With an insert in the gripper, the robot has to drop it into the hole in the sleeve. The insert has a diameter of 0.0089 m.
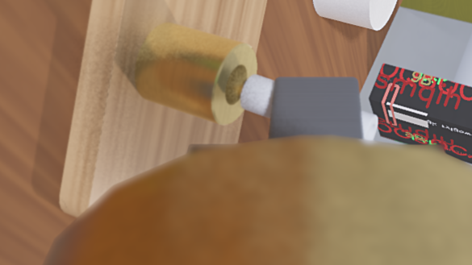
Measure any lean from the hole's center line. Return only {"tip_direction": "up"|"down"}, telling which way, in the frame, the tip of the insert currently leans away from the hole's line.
{"tip_direction": "up"}

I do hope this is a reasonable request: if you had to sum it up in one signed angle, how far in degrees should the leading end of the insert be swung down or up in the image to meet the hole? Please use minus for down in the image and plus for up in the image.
-2°

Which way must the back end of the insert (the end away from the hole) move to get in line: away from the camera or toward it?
Toward it

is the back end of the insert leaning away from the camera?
yes

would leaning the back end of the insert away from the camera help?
no

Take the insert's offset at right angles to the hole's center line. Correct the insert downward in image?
No

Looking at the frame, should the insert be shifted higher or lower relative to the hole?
Higher
